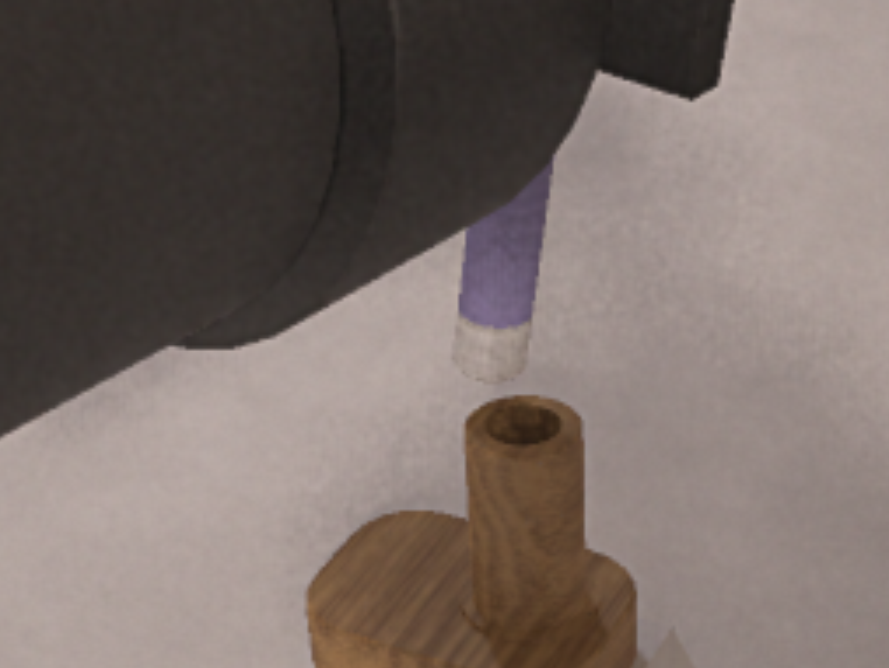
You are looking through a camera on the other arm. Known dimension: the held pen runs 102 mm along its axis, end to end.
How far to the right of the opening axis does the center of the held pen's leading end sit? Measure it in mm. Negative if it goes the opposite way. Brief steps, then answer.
Leading end at [488, 366], opening at [522, 424]
Gap along the axis ≈ 6.4 mm
Pushed straight in, it lands at [489, 402]
Its miss has a component of 31.9 px to the left
Scale that way ≈ 6.84 px/mm
Offset = 31.9 / 6.84 = 4.7 mm
=> -4.7

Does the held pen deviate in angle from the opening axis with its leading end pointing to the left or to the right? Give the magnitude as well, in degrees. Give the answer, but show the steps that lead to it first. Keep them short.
Leading end at [488, 366]
20 mm back along its center line: [502, 251]
If it were straight, that would be at [482, 250]
The difference has a component of 19.9 px to the right
At about 7.1 px/mm, that's 19.9 / 7.1 = 2.8 mm
Its rear end leans asin(2.8 / 20) = 8° that way, so its leading end points to the left
=> 8° left

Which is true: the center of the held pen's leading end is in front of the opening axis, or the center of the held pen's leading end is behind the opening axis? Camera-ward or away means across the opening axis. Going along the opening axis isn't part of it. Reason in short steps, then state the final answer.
Leading end at [488, 366], opening at [522, 424]
Gap along the axis ≈ 6.4 mm
Pushed straight in, it lands at [489, 402]
Its miss has a component of 23.4 px away from the viewer
Scale that way ≈ 3.56 px/mm
Offset = 23.4 / 3.56 = 6.6 mm
=> behind

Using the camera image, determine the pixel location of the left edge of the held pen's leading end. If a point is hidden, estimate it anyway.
[458, 364]

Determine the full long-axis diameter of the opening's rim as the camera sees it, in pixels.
78

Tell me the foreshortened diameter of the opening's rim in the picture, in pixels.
41

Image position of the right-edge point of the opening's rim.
[561, 423]

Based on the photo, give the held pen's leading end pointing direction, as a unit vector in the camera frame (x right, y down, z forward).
[0.04, 0.83, 0.56]

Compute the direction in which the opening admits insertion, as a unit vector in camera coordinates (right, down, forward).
[0.17, 0.84, 0.51]

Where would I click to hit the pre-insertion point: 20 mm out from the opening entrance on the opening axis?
[518, 308]
